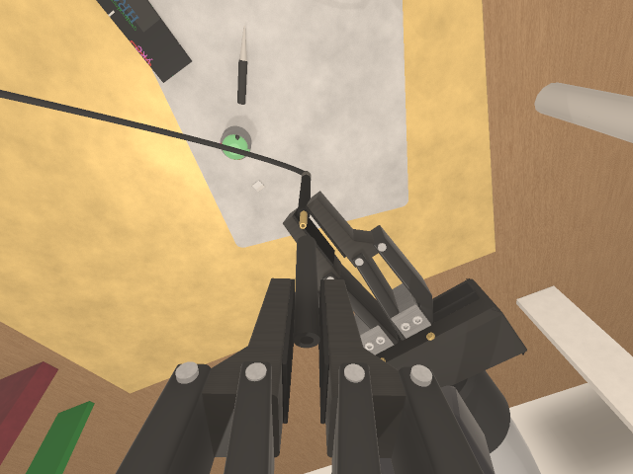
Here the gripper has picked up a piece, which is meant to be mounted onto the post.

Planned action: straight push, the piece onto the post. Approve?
Not yet. Tilt the piece's tail end 11 degrees toward the viewer, pivoting on its leading end. Shift the piece 2.1 mm to the left and 2.2 mm toward the viewer. Then push it straight on.
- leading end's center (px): (306, 242)
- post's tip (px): (302, 225)
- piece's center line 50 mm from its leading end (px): (306, 334)
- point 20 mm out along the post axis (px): (301, 243)
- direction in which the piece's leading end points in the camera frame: [-0.03, -0.61, 0.79]
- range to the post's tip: 15.2 cm
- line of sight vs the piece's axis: 39 degrees
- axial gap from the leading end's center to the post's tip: 14.2 mm
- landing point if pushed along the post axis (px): (306, 230)
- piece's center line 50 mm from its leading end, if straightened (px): (303, 313)
